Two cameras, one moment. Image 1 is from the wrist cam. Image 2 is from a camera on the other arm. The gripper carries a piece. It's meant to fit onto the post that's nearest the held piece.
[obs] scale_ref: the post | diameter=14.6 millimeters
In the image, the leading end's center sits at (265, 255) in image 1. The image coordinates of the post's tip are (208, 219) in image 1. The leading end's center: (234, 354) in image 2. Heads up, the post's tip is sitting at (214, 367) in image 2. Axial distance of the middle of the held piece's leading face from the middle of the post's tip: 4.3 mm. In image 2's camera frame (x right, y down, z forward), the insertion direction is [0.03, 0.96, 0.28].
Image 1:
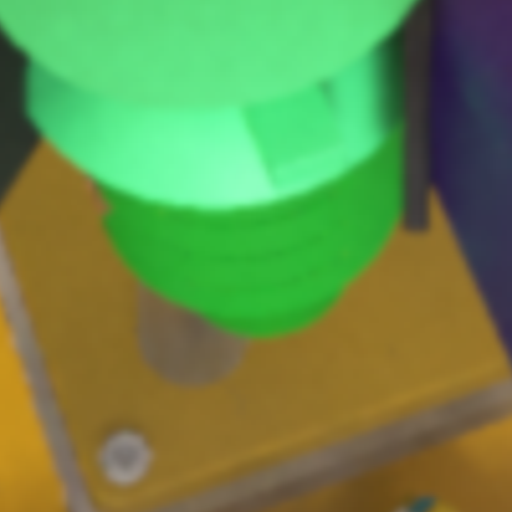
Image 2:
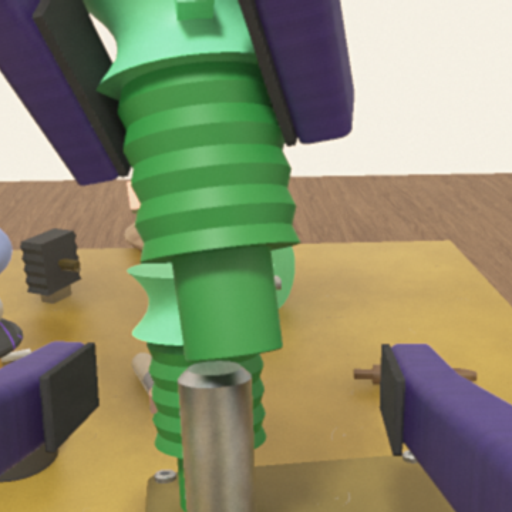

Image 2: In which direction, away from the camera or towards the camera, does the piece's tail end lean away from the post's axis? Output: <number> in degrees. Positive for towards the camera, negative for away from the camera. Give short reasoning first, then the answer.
If it were straight, the piece would be seen about 76° from end-on
It's seen about 86° from end-on
Its tail end leans 86 - 76 = 10° away from the camera, so its leading end points towards the camera
Answer: -10

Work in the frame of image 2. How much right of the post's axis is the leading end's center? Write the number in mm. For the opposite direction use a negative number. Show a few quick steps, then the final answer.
Leading end at (234, 354), post at (214, 367)
Gap along the axis ≈ 4.3 mm
Pushed straight on, it lands at (235, 376)
Its miss has a component of 20.9 px right
Scale that way ≈ 5.14 px/mm
Offset = 20.9 / 5.14 = 4.1 mm
Answer: +4.1

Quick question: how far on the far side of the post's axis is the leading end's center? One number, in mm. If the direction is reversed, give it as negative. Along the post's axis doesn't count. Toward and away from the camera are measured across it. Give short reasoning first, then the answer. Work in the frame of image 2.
Image 2: leading end at (234, 354), post at (214, 367)
Image 1: leading end at (265, 255), post at (208, 219)
Let g be the gap along the axis, d the offset away from image 2's camera, and s the offset to the right in image 2
s ≈ 4.1 mm
In image 2 it looks 2.4 mm out along the axis: 0.97 g + 0.26 d = 2.4
In image 1 it looks -3.0 mm out along the axis: 0.3 g + 0.87 d + 0.38 s = -3.0
Solving: g = 4.3 mm, d = -6.7 mm
Answer: -6.7

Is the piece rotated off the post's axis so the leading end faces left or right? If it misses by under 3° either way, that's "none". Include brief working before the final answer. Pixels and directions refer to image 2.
Leading end at (234, 354)
50 mm back along its center line: (198, 82)
If it were straight, that would be at (221, 70)
The difference has a component of 24.1 px left
At about 5.68 px/mm, that's 24.1 / 5.68 = 4.2 mm
Its tail end leans asin(4.2 / 50) = 5° that way, so its leading end points right
Answer: Right
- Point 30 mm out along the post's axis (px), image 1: (220, 124)
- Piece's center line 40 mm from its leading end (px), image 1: (233, 64)
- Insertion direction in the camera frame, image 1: [-0.11, 0.37, 0.92]
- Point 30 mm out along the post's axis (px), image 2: (205, 213)
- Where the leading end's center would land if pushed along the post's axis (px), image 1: (262, 266)

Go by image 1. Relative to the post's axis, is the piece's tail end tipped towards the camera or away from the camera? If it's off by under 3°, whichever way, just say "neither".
Away

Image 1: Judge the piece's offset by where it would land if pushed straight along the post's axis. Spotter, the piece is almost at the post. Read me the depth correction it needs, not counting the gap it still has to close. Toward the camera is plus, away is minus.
-4.2 mm

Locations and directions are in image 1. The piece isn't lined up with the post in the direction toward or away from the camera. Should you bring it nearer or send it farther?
Farther
